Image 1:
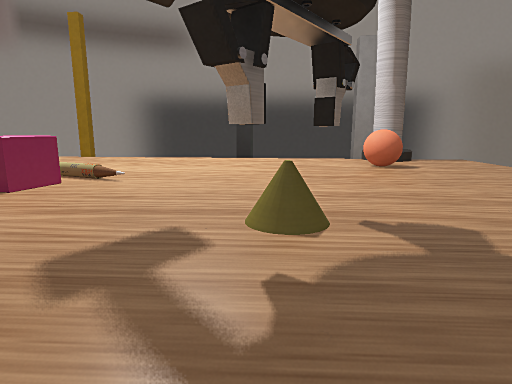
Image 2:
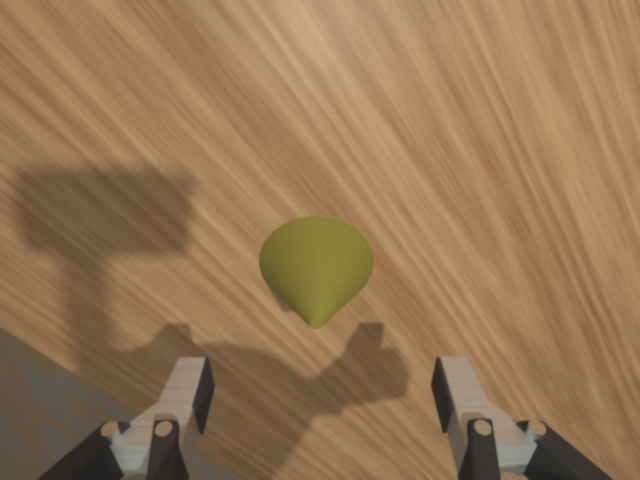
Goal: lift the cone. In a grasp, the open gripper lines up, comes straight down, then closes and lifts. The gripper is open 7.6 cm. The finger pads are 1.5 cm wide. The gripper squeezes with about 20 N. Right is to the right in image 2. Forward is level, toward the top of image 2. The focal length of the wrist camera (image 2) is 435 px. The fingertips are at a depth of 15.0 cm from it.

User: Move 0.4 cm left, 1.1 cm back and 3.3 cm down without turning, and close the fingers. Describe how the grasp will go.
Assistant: It slips out of the fingers as they lift.

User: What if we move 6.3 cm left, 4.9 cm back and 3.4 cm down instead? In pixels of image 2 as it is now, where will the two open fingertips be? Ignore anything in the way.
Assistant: (109, 381) and (269, 380)

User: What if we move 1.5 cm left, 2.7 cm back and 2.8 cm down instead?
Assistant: (199, 359) and (375, 358)

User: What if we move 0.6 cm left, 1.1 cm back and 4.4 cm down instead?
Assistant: (222, 307) and (395, 306)
